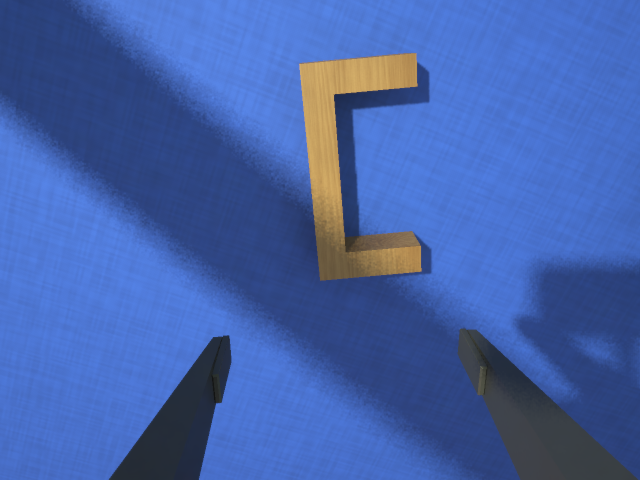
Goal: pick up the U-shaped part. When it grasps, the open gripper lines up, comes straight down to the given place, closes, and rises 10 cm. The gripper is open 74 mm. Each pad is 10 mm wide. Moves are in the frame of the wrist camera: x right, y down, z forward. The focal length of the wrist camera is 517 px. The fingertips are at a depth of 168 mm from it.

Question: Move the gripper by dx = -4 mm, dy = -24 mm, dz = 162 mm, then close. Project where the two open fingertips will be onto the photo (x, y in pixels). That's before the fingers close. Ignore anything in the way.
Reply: (268, 256) and (384, 253)

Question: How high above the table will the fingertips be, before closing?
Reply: 10 mm

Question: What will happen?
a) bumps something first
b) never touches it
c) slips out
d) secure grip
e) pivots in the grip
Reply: a

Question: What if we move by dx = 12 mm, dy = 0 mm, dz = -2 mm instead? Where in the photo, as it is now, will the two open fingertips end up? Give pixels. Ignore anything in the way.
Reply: (268, 349) and (498, 342)

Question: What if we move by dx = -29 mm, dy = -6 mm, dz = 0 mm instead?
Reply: (142, 330) and (370, 323)

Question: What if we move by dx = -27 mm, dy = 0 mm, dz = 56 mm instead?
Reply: (191, 320) and (362, 315)

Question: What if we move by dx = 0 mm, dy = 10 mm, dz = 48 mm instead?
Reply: (250, 346) and (427, 341)
